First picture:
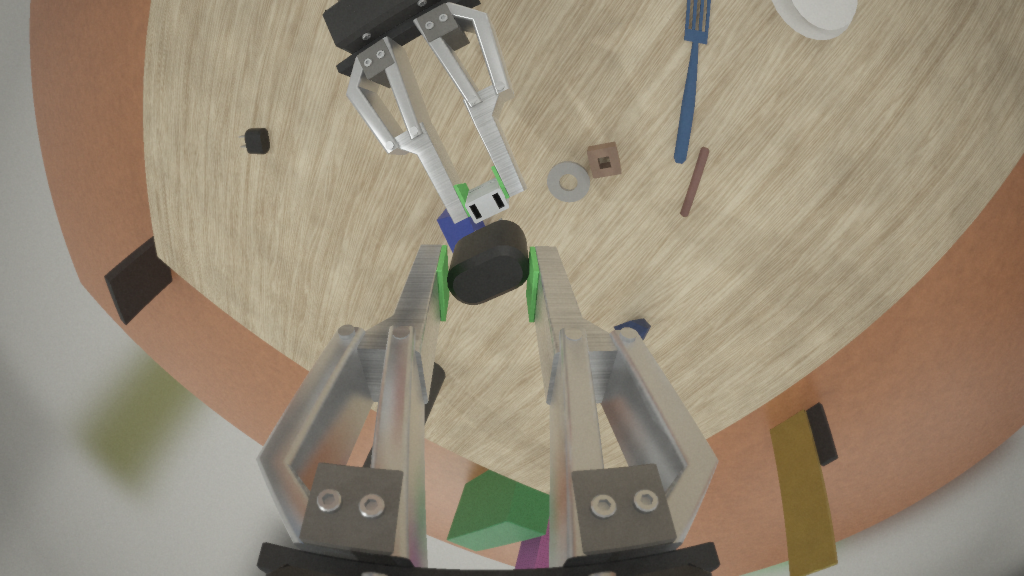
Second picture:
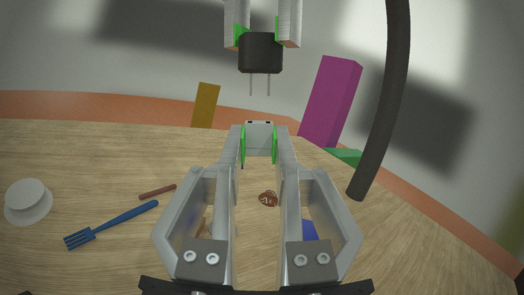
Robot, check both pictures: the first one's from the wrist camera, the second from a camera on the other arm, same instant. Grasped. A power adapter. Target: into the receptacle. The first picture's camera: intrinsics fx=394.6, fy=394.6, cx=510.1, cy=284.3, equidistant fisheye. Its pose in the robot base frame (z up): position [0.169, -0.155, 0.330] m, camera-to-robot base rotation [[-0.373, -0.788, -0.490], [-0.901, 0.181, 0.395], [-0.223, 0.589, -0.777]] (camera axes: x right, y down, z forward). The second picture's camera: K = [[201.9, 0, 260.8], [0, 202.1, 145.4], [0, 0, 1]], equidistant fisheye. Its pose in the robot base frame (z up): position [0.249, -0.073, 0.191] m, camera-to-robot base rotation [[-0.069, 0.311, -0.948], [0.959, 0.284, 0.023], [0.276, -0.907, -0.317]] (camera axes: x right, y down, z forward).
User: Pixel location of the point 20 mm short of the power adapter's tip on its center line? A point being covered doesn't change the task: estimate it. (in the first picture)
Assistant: (489, 249)

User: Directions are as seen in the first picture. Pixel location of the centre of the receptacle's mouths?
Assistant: (487, 206)

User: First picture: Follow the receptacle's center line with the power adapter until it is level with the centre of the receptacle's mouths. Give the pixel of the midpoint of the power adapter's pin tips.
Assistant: (492, 215)

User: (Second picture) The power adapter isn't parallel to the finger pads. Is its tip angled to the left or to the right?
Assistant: left

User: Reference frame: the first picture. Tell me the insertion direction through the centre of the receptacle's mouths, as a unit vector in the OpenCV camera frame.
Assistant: [-0.01, -0.52, 0.85]

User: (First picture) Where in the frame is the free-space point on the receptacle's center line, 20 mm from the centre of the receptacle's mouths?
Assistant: (485, 221)

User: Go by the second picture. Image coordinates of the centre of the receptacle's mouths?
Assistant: (259, 122)

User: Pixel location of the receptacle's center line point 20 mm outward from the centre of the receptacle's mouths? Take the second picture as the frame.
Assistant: (259, 93)

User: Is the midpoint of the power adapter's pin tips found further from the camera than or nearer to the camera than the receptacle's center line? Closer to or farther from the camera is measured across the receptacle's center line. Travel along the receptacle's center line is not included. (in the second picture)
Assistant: further

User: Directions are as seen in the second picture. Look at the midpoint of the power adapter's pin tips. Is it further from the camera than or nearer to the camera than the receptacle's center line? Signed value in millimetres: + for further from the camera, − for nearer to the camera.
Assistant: 5.6

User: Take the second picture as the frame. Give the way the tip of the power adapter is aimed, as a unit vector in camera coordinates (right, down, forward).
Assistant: [-0.02, 0.95, 0.31]

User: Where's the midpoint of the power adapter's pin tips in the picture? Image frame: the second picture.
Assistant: (259, 95)

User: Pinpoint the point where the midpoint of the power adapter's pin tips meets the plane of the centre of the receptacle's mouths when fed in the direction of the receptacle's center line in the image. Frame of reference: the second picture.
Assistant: (259, 120)

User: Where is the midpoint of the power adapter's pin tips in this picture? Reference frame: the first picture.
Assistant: (491, 230)

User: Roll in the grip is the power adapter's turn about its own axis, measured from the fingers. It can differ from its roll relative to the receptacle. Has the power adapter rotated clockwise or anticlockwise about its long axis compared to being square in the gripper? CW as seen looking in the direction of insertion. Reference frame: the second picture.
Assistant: anticlockwise
